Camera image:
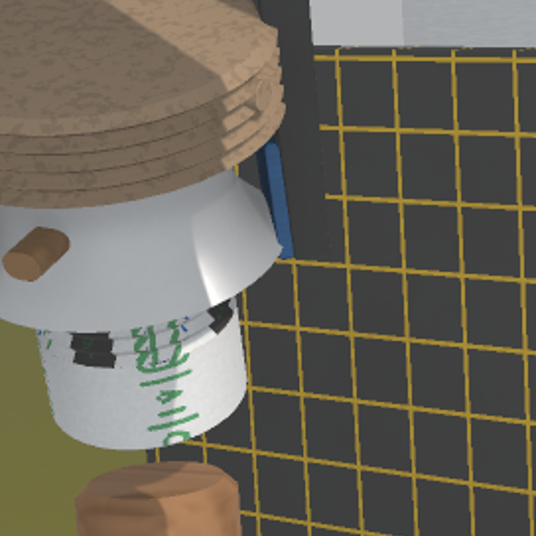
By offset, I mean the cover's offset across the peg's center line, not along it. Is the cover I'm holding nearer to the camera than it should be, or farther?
It's nearer than it should be.

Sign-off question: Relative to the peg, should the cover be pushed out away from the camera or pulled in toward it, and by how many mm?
Out away from the camera, 2.4 mm

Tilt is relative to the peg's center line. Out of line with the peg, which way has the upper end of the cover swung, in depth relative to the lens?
Toward the lens

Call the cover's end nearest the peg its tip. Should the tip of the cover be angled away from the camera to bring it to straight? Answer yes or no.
no

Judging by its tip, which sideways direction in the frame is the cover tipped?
Right

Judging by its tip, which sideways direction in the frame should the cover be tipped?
Left

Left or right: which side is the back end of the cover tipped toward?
Left
